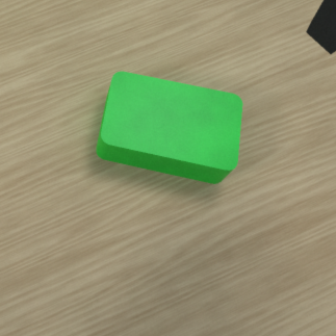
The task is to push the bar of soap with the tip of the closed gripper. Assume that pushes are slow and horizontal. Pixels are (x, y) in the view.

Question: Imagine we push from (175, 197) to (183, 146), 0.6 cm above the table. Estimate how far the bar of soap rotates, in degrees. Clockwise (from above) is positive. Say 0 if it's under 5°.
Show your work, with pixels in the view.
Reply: In the view, it goes mostly up.
The center of mass is at (167, 127). Projected to the push's height, it's at (164, 131).
The push's line passes right of the center of mass.
Pushing up, right of the center of mass, turns it counterclockwise.
Answer: -28
